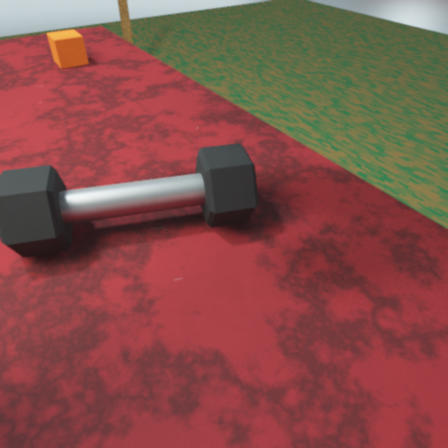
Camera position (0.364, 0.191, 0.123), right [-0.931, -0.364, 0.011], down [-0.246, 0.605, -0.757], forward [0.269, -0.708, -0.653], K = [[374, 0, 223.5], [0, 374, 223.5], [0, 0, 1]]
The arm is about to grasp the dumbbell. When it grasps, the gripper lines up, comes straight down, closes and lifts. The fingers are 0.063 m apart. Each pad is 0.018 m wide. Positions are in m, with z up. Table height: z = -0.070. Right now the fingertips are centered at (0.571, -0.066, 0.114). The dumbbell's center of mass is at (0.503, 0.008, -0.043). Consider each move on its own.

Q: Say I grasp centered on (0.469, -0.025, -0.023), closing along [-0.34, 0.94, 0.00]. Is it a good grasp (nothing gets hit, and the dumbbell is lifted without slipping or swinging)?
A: No.

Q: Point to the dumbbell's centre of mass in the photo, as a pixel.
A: (135, 198)

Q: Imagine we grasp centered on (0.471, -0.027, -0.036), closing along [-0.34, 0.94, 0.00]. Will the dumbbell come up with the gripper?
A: No.
